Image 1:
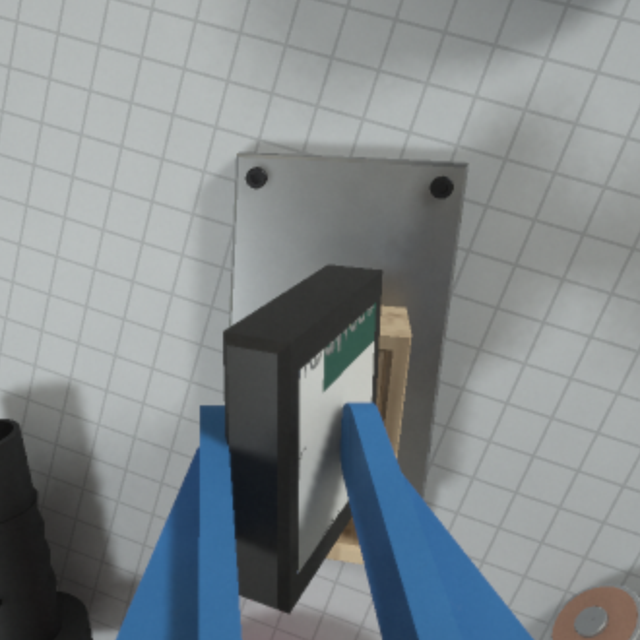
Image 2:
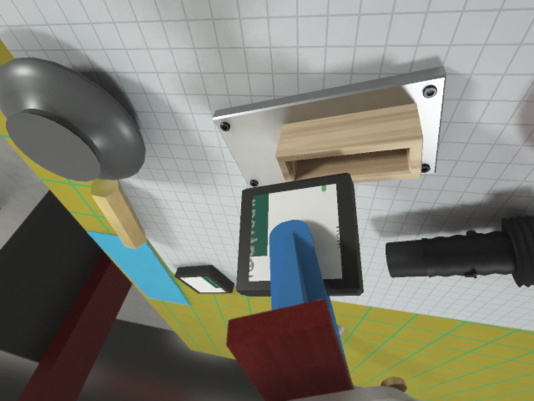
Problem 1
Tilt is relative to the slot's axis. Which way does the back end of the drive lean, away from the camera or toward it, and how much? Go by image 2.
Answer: Away from the camera, 17 degrees.
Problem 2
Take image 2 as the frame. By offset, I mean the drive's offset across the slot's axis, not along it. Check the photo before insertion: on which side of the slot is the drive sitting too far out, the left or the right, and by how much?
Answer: The left, 20.7 mm
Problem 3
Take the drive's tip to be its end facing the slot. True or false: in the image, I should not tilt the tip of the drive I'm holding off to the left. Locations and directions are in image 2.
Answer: True
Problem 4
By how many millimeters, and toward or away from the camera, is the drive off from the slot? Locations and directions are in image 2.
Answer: 6.3 mm away from the camera.
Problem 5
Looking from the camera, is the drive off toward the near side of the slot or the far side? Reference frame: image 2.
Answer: Far side
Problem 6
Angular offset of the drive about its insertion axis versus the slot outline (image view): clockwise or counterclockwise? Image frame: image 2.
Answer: counterclockwise
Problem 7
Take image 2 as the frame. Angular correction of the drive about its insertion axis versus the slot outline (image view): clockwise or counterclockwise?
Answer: clockwise
